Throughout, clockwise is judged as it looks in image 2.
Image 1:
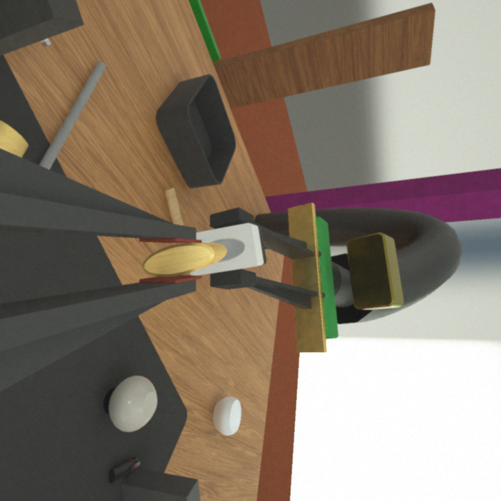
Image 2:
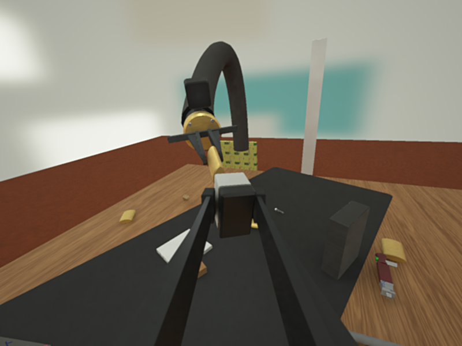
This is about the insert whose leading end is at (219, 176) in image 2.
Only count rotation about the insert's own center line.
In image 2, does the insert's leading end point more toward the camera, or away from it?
Toward
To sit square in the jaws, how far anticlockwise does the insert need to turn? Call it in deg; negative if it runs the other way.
12.3
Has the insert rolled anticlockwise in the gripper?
No
